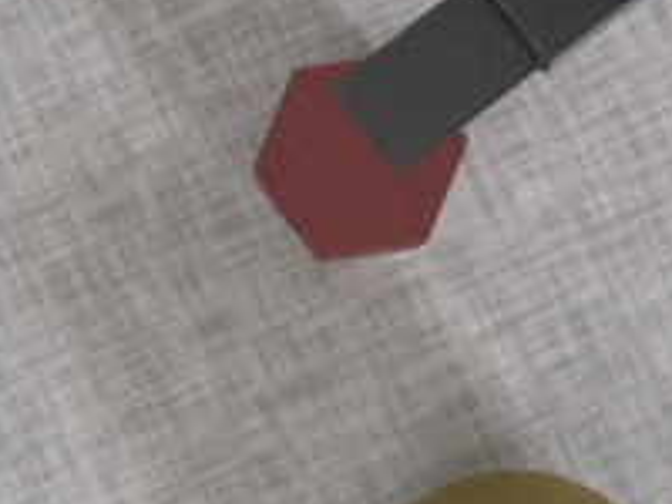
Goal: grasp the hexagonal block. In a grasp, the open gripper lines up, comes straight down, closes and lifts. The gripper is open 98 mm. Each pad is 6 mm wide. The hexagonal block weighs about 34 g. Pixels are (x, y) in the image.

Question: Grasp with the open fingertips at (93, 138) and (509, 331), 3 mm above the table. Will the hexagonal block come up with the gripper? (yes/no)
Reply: no
